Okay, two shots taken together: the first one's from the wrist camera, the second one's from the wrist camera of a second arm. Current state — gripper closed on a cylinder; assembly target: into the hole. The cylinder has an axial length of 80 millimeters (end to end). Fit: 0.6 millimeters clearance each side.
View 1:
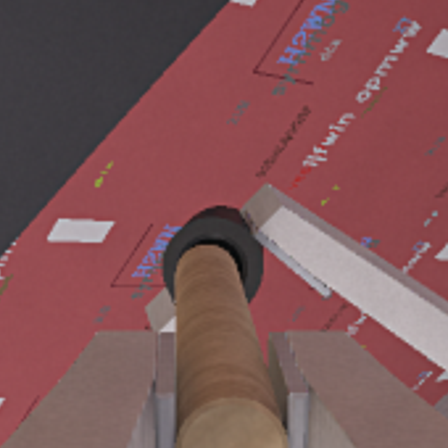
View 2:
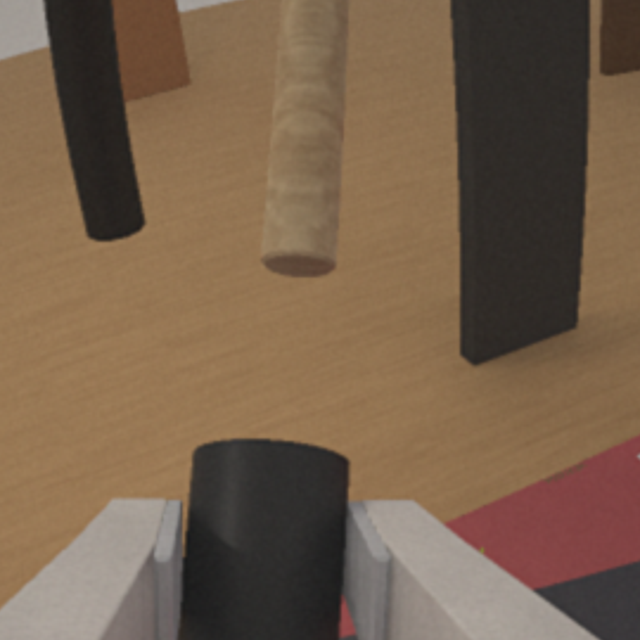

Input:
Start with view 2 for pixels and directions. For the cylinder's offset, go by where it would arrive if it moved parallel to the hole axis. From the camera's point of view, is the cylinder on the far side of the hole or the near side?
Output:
The far side
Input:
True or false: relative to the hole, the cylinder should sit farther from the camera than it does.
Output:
False
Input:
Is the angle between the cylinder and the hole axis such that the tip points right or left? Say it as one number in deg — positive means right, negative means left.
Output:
-1
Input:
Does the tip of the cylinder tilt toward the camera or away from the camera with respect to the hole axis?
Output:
away
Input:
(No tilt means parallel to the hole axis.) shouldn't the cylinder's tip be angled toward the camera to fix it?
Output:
yes
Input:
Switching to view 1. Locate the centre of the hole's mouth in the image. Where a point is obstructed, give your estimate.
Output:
(212, 268)
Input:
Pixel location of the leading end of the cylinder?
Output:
(206, 274)
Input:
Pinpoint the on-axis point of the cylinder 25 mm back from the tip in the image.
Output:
(211, 309)
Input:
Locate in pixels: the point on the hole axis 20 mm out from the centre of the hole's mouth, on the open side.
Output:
(206, 282)
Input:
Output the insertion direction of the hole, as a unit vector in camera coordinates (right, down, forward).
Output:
[0.11, -0.15, 0.98]
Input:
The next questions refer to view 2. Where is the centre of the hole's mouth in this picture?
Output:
(271, 459)
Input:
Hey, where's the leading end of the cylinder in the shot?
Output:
(298, 266)
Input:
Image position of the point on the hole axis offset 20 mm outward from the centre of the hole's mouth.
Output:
(281, 308)
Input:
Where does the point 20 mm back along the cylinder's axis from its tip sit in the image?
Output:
(307, 133)
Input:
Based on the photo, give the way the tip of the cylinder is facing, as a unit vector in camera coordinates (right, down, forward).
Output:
[-0.09, 0.99, -0.11]
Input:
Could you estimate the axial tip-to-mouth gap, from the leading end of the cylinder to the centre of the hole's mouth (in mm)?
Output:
26.7 mm
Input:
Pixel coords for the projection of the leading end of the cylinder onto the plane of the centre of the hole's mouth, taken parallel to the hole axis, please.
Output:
(285, 463)
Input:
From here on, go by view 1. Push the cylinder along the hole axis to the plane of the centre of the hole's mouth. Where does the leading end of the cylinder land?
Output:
(214, 256)
